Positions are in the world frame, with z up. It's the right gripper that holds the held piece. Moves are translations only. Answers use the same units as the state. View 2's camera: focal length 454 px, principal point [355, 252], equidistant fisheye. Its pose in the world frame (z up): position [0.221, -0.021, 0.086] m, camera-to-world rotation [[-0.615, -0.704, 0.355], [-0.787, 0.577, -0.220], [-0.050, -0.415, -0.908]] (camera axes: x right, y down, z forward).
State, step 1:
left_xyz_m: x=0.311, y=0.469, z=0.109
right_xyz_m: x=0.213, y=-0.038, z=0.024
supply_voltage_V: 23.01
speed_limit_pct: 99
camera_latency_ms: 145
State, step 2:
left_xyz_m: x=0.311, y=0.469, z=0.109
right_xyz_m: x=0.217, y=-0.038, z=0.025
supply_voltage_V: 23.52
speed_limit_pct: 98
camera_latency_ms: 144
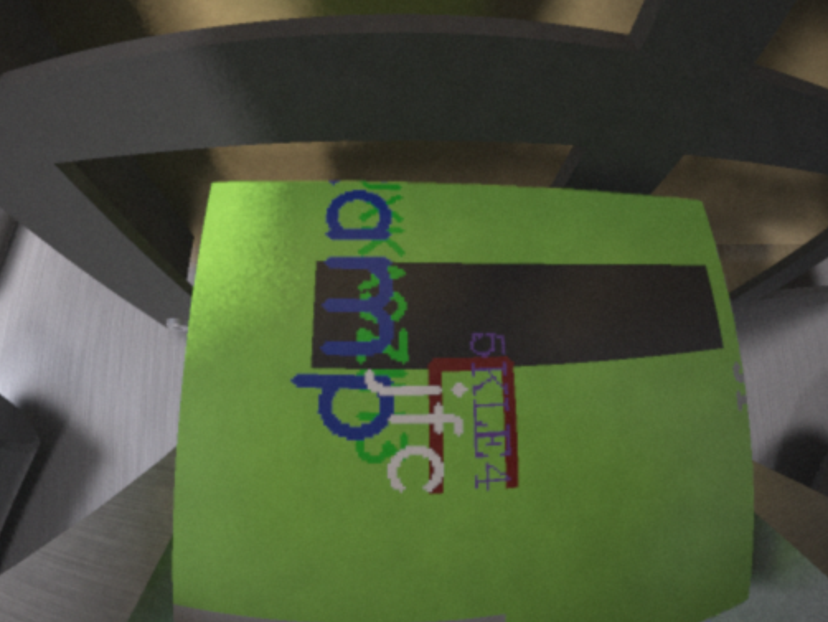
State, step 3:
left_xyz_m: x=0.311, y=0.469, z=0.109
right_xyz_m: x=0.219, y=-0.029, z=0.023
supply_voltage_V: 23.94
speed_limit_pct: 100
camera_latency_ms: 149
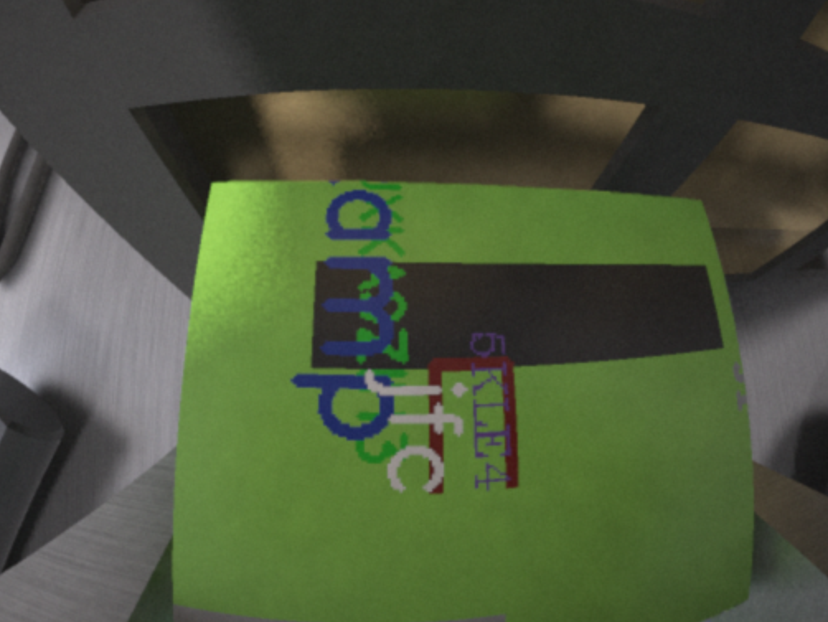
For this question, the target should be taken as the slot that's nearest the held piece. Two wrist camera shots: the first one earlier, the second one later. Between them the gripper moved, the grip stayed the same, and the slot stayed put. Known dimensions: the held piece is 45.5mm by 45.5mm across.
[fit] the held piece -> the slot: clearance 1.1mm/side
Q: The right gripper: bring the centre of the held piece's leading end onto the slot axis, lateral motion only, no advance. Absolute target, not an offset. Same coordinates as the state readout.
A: x=0.223, y=-0.024, z=0.026
